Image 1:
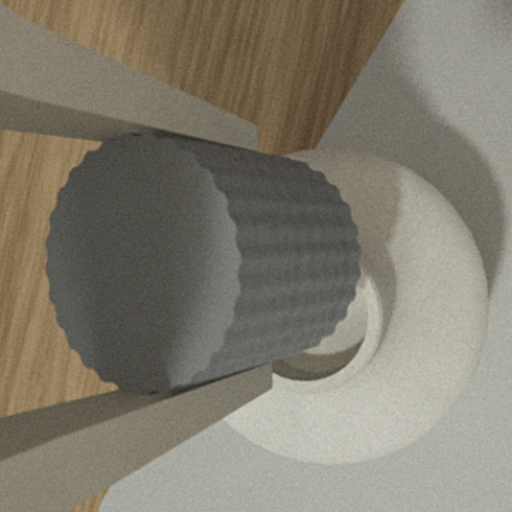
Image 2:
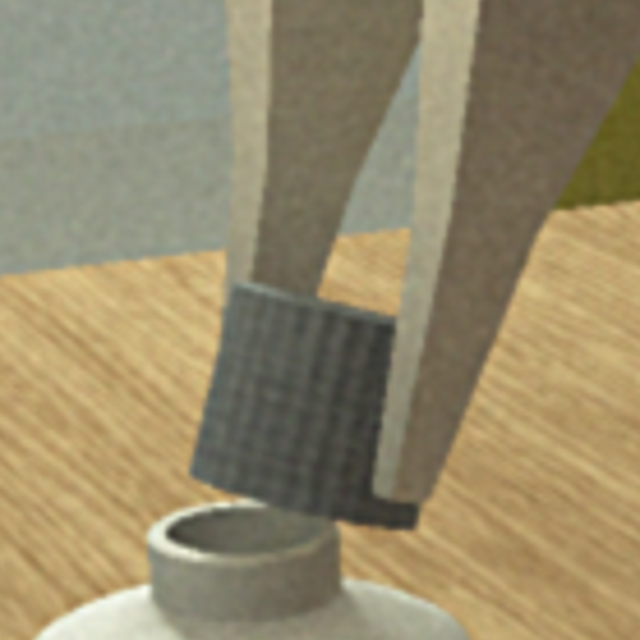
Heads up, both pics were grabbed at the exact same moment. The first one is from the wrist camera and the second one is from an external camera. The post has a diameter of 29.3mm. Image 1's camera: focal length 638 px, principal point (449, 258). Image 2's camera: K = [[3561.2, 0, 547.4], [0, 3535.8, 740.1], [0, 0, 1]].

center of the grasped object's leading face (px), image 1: (274, 256)
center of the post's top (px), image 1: (304, 317)
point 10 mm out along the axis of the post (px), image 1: (288, 323)
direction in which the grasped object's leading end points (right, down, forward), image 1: [0.37, -0.04, 0.93]
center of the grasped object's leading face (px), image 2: (302, 501)
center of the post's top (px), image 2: (243, 529)
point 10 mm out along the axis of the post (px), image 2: (241, 467)
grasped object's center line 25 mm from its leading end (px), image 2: (341, 339)
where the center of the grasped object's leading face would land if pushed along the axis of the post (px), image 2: (304, 543)
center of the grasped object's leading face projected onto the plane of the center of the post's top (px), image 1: (286, 256)

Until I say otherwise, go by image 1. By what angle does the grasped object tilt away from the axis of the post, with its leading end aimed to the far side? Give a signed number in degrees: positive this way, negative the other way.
-19

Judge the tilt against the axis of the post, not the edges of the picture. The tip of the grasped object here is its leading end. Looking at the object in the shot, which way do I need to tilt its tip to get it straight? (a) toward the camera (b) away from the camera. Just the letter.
b

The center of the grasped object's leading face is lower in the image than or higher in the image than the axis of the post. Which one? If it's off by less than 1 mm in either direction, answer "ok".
higher

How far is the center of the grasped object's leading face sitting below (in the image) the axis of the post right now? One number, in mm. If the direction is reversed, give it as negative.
-11.8

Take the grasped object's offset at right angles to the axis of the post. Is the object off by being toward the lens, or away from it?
Away from the lens, 0.8 mm.

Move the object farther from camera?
No

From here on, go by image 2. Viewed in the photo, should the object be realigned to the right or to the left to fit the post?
Left

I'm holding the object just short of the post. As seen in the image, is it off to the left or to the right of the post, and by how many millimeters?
To the right, 9.0 mm

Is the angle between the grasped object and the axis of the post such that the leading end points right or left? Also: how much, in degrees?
left, 15 degrees

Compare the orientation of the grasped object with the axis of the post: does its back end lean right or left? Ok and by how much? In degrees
right, 15 degrees
